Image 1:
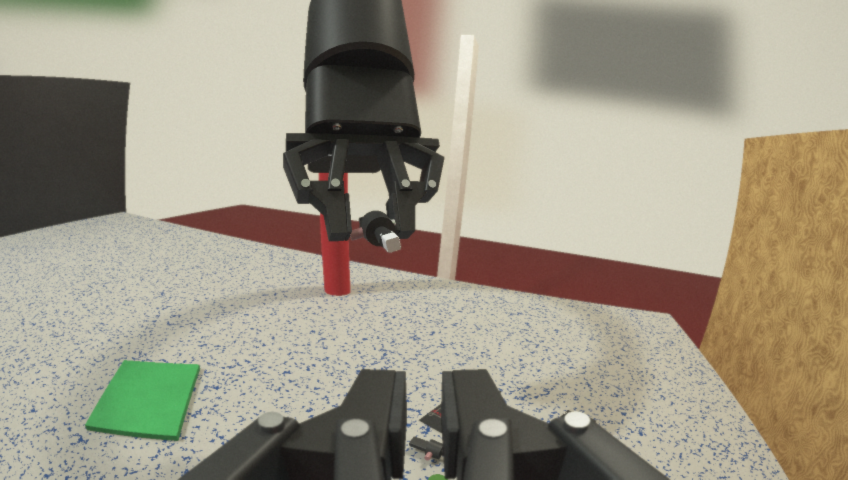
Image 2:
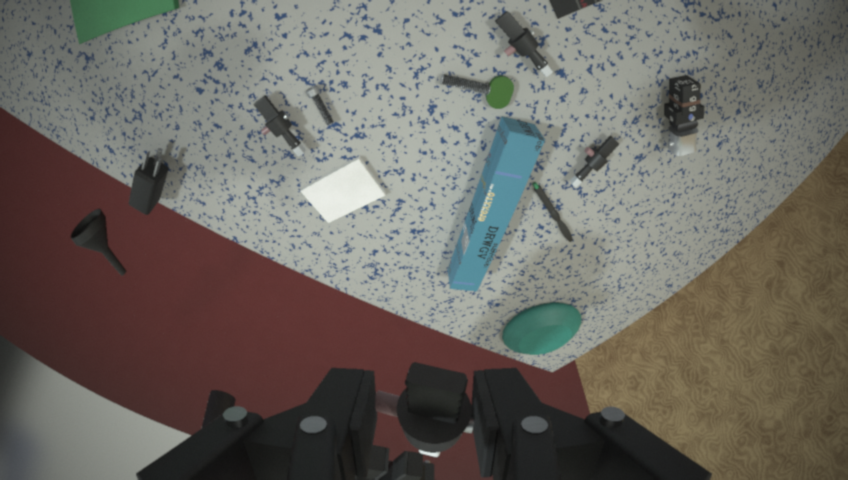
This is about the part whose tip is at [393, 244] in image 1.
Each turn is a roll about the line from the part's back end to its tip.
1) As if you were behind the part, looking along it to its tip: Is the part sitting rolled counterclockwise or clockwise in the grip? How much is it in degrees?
clockwise, 15°

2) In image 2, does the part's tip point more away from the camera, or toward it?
away

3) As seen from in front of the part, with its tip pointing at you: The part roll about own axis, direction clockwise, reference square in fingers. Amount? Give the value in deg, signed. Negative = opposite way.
-15
